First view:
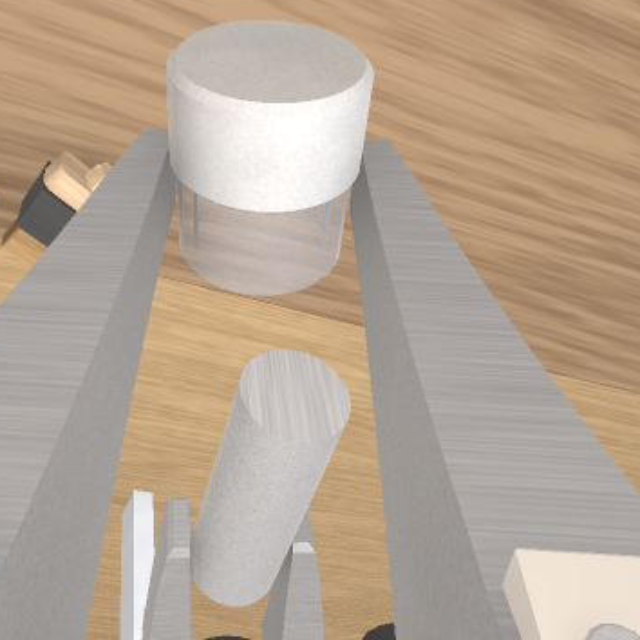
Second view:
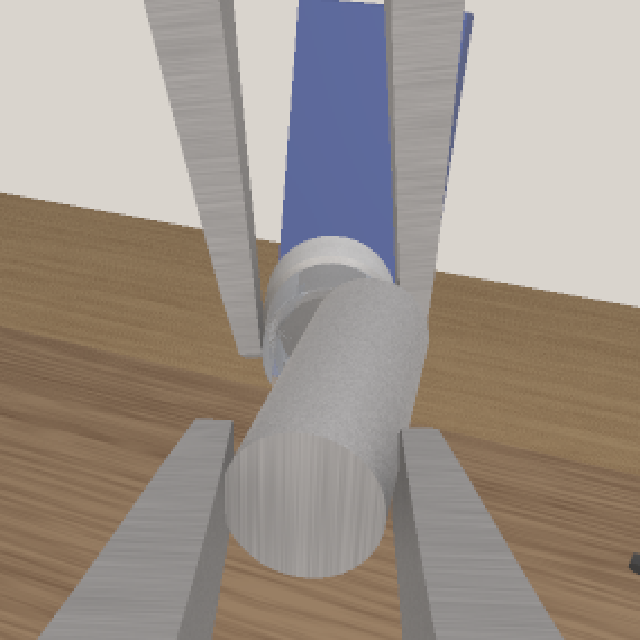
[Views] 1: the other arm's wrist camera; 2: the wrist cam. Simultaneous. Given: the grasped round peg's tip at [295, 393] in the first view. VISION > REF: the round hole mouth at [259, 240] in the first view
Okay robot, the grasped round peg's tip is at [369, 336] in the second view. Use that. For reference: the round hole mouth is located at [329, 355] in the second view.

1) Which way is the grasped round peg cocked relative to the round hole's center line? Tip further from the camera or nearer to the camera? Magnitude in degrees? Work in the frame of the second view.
further, 1°
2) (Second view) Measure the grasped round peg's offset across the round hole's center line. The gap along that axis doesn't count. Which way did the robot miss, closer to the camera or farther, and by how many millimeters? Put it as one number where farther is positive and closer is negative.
-16.6 mm
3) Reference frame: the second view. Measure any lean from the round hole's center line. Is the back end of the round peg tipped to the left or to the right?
left
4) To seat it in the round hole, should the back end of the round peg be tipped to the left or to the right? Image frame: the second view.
right
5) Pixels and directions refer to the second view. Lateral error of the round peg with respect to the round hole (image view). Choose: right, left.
Right
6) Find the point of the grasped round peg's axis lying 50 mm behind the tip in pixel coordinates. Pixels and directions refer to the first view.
[249, 513]
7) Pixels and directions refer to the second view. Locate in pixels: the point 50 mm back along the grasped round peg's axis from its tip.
[329, 438]
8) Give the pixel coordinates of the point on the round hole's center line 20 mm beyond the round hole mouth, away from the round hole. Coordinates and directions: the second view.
[329, 387]
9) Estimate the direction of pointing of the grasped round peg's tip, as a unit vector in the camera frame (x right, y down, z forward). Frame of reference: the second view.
[0.20, -0.53, 0.82]
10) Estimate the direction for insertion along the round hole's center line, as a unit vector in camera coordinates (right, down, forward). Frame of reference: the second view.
[0.03, -0.55, 0.84]
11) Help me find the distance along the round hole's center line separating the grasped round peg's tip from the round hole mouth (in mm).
30.6 mm
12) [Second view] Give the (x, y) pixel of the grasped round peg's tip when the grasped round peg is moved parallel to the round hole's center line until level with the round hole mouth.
[365, 291]
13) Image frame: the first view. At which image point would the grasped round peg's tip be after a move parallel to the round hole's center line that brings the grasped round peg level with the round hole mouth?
[306, 295]
